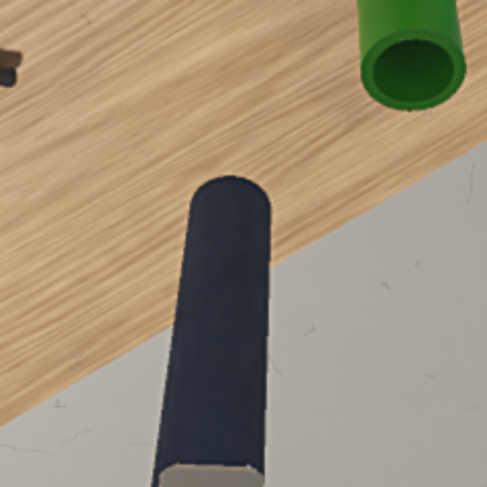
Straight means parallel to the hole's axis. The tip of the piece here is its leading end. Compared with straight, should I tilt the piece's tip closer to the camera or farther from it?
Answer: Closer to the camera.
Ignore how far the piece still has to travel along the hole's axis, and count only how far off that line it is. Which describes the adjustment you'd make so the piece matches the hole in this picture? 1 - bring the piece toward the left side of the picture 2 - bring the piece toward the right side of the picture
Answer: 2
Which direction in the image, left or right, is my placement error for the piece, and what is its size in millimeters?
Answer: Left, 29.4 mm
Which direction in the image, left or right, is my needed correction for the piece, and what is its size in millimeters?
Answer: Right, 29.4 mm
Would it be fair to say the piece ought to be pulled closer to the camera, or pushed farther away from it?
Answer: pulled
